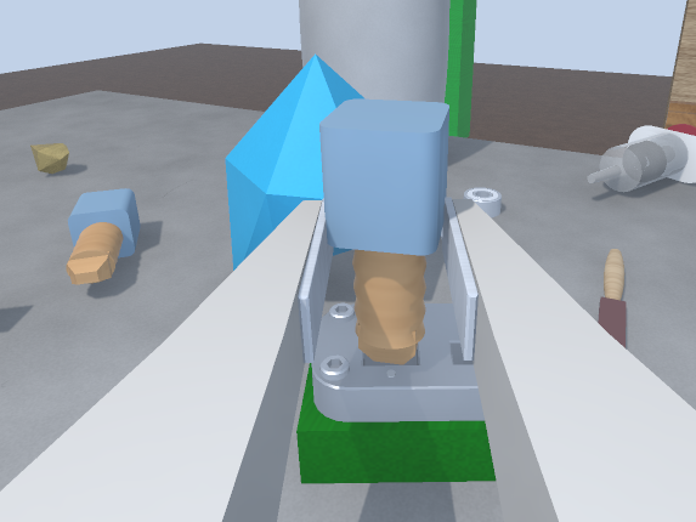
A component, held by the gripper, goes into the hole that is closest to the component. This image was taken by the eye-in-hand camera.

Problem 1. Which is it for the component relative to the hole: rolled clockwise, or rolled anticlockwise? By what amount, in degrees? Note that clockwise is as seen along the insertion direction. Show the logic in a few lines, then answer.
Across its bottom, its midline runs from x=375, y=355 to x=404, y=358
Matched to the hole, that would run from x=375, y=357 to x=405, y=356
So it's rolled about 12° clockwise
Answer: Clockwise, 12°

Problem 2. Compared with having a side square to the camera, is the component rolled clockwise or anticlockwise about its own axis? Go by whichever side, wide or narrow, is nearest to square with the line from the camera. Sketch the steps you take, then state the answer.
Across its bottom, its midline runs from x=375, y=355 to x=404, y=358
Square to the camera, that would run from x=375, y=357 to x=405, y=356
So it's rolled about 12° clockwise
Answer: Clockwise

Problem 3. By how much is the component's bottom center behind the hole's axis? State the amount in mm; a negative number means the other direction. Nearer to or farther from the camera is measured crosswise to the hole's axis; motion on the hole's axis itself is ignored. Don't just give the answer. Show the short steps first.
Bottom at x=390, y=356, hole at x=390, y=353
Gap along the axis ≈ 2.3 mm
Pushed straight in, it lands at x=390, y=365
Its miss has a component of 12.3 px toward the viewer
Scale that way ≈ 2.96 px/mm
Offset = 12.3 / 2.96 = 4.2 mm
Answer: -4.2

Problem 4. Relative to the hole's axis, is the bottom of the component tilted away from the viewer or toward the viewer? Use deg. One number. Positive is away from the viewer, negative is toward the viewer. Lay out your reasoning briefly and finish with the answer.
If it were straight, the component would be seen about 51° from end-on
It's seen about 50° from end-on
Its back end leans 51 - 50 = 1° toward the viewer, so its bottom points away from the viewer
Answer: 1

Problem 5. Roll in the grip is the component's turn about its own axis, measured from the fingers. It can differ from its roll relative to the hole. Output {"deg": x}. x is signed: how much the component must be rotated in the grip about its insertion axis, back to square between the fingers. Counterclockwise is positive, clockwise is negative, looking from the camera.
{"deg": 12}

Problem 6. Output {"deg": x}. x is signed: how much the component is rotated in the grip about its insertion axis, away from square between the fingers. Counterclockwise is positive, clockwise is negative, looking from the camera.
{"deg": -12}

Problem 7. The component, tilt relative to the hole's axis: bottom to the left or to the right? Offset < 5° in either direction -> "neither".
neither

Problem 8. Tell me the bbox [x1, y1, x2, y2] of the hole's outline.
[363, 341, 418, 364]

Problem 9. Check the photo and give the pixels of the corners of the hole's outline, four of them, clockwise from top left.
x=364, y=342, x=417, y=341, x=418, y=364, x=363, y=364

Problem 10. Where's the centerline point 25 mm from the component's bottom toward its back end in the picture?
x=389, y=258

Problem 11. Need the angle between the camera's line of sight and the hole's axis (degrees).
51°

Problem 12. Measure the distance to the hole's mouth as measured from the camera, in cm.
13.0 cm

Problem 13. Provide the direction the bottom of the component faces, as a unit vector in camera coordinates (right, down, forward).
[0.00, 0.92, 0.39]

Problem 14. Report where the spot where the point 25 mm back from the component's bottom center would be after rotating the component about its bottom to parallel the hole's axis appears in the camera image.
x=390, y=257
